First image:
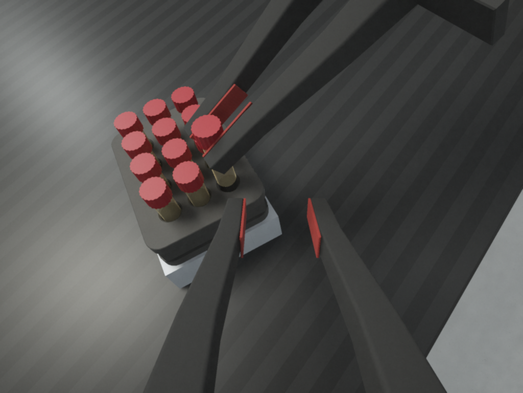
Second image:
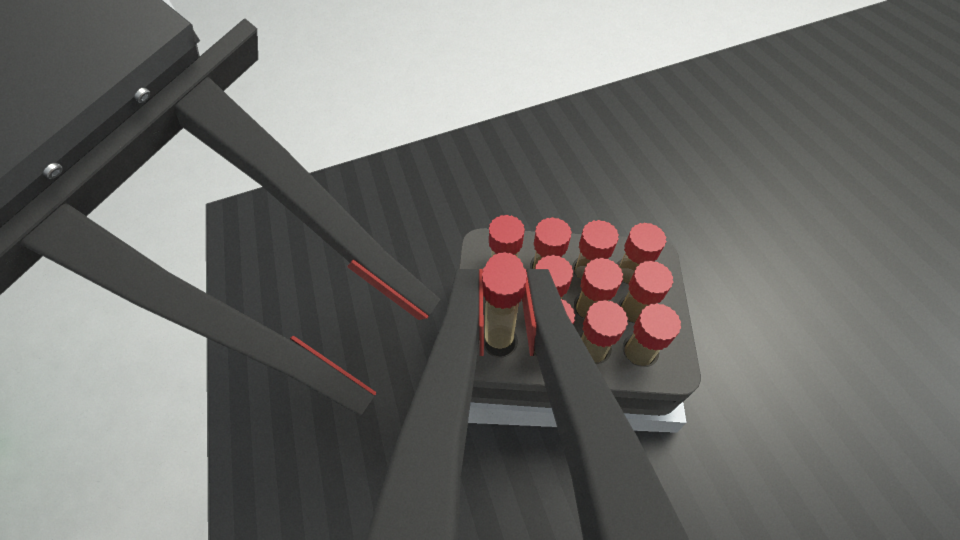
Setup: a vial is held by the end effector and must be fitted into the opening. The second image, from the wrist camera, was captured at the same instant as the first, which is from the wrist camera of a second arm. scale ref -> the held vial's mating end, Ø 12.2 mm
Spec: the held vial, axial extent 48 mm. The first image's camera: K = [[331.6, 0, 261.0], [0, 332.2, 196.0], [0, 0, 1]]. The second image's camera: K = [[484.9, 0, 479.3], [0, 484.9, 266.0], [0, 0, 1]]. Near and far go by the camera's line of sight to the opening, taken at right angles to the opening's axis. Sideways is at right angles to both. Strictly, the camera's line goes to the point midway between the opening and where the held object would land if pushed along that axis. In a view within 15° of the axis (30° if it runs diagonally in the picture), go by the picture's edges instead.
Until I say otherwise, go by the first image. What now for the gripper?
It's lined up and straight, so guide it straight in.

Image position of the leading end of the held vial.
(226, 179)

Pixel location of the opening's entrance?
(228, 182)

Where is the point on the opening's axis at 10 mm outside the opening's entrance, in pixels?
(224, 173)

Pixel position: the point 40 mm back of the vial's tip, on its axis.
(210, 136)

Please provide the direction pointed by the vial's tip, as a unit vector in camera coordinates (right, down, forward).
[0.13, 0.51, 0.85]

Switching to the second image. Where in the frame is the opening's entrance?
(500, 340)

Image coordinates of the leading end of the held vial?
(499, 336)

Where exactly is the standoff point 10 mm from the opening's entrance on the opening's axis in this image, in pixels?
(500, 330)

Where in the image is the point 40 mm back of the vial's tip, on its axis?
(503, 287)

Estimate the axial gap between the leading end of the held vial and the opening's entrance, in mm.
4.4 mm

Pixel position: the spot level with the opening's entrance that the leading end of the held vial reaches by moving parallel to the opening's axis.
(498, 340)

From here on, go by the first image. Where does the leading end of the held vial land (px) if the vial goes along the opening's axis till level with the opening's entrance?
(228, 183)
